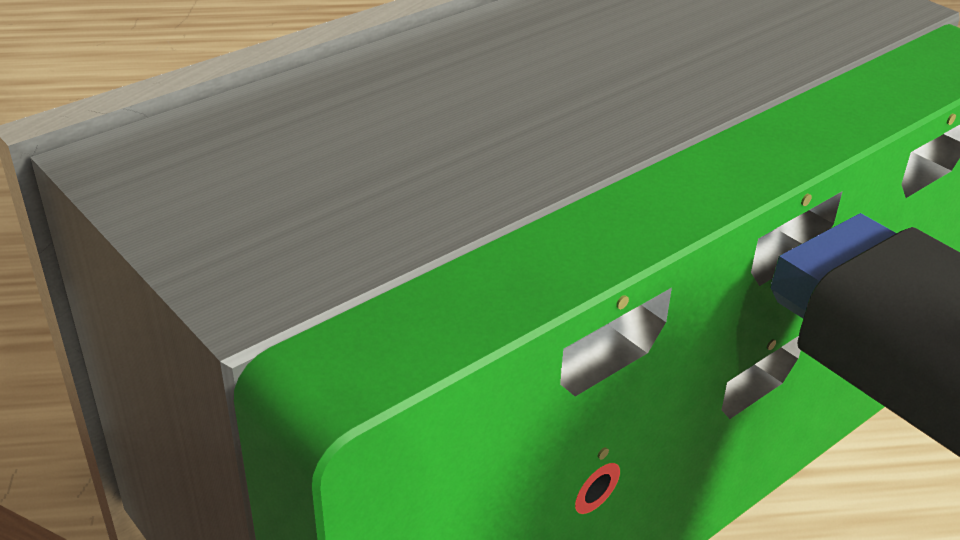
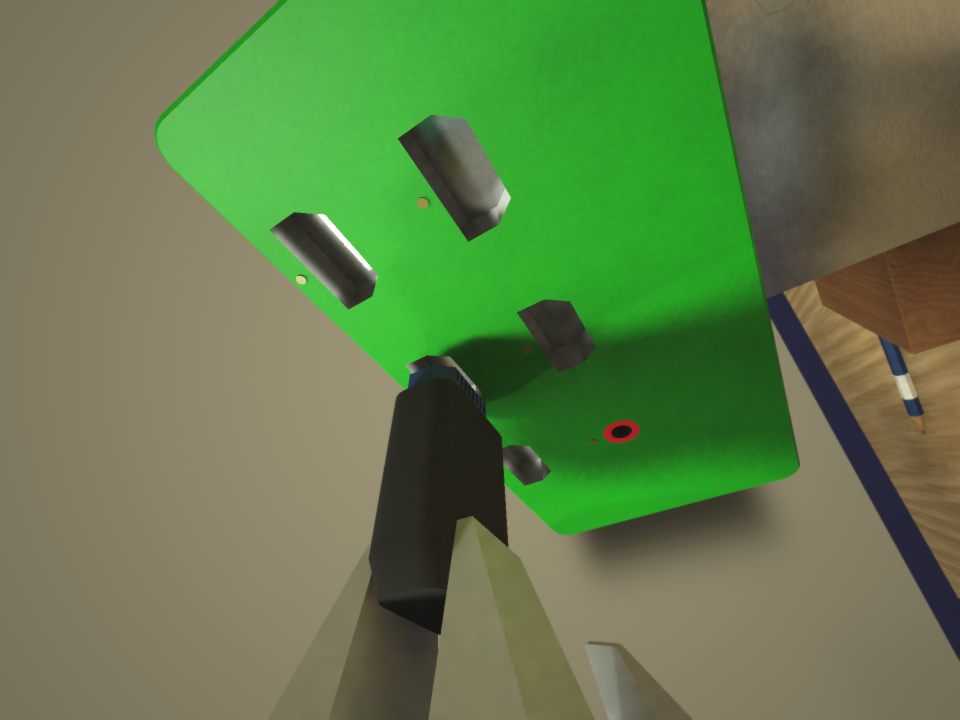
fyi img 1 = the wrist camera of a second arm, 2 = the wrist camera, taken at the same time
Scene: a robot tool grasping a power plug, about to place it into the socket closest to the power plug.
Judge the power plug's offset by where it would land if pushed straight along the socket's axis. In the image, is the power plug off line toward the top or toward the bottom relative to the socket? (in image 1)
Toward the bottom
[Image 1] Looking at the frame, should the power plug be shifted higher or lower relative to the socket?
Higher
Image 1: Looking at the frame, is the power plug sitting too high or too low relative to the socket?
Too low
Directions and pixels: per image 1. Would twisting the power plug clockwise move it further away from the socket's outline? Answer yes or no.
Yes
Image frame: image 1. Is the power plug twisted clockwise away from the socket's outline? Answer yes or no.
Yes
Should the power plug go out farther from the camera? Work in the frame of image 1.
No
